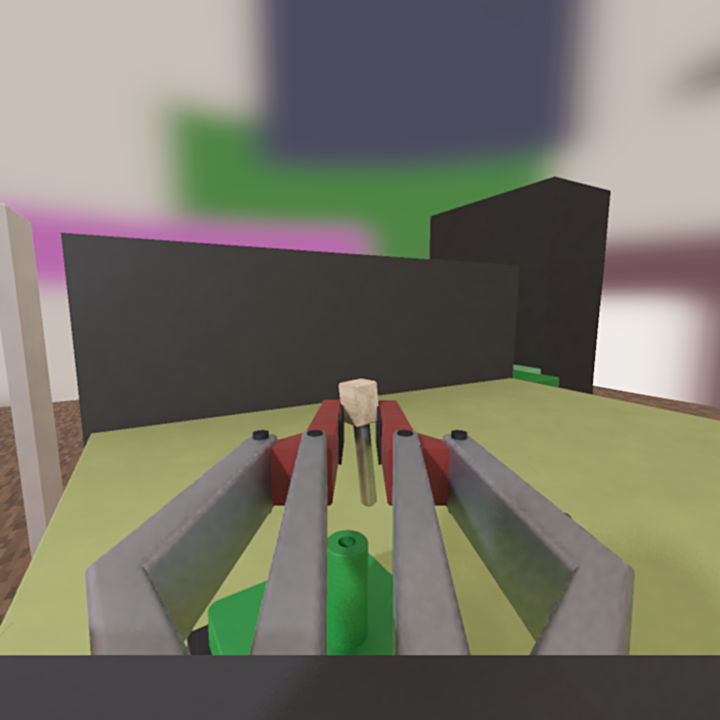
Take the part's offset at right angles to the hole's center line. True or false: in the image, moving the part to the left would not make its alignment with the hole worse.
True
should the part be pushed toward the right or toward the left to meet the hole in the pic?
toward the left
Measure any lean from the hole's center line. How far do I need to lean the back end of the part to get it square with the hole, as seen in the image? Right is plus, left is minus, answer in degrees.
6°
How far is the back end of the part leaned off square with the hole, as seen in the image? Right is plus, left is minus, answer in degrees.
-6°
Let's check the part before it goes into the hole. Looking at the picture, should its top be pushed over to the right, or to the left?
Right
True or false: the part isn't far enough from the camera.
True
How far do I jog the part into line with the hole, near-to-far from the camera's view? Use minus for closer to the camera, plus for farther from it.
+1.7 mm
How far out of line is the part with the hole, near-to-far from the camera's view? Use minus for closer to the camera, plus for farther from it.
-1.7 mm
